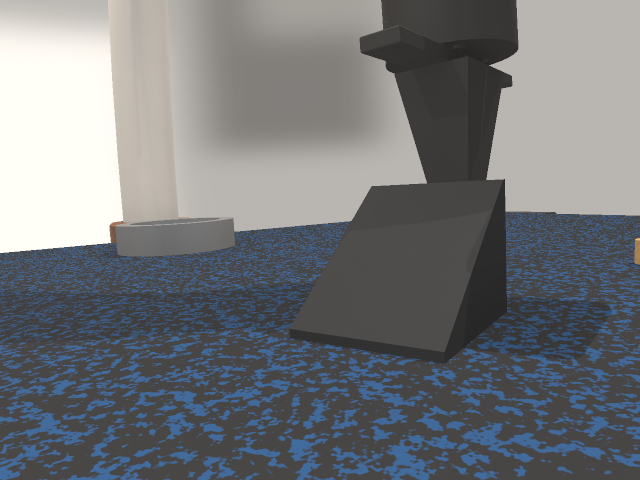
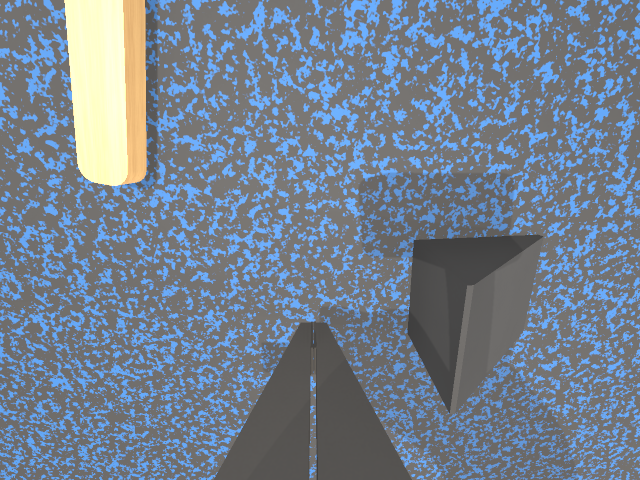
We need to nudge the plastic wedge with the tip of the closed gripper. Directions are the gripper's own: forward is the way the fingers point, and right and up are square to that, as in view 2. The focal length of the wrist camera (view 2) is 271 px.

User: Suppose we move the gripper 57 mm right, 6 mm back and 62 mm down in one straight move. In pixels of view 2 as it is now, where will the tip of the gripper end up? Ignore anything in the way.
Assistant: (432, 448)

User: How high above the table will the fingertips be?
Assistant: 25 mm

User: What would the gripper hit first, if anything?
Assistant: Nothing

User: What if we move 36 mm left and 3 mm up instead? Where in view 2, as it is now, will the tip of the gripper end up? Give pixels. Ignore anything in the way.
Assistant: (227, 328)

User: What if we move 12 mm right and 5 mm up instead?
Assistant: (342, 323)
